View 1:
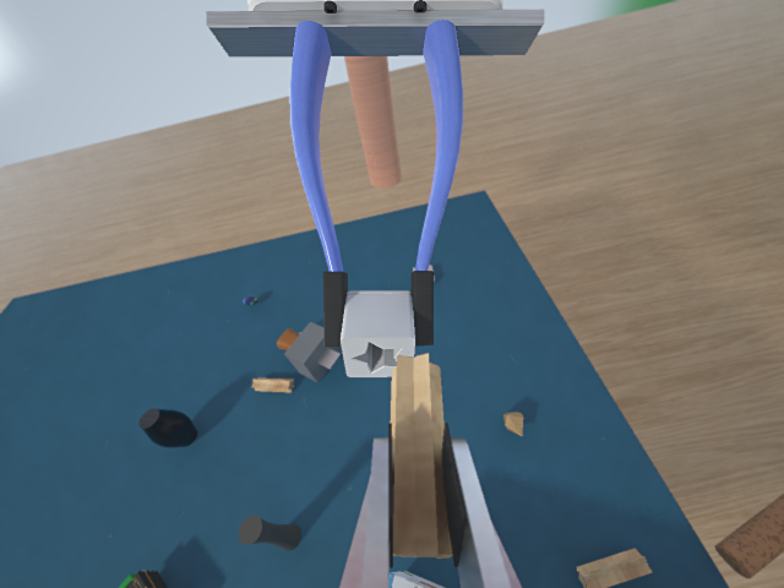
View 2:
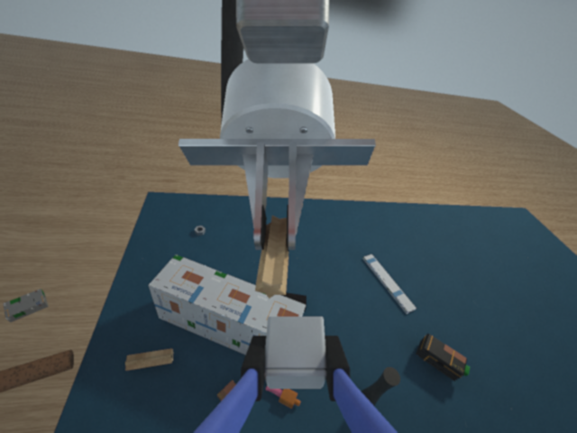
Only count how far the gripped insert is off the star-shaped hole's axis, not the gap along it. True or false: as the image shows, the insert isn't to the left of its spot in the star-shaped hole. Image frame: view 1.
True
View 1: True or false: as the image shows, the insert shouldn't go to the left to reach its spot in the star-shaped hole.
False
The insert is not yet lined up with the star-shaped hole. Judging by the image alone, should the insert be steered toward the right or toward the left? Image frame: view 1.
Toward the left
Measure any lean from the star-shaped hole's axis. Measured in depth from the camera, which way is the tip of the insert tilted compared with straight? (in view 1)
Toward the camera
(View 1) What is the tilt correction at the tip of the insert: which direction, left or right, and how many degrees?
Left, 2°
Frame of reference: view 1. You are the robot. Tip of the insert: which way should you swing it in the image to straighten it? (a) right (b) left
b
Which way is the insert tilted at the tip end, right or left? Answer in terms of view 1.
Right
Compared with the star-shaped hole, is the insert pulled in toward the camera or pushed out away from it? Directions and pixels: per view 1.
Pulled in
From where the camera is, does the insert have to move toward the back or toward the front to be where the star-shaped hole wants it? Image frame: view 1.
back
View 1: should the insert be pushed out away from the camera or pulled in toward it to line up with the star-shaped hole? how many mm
pushed out away from the camera, 15.4 mm
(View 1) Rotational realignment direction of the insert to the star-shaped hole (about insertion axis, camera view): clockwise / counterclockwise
clockwise
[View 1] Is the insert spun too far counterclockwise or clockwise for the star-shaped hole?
Counterclockwise
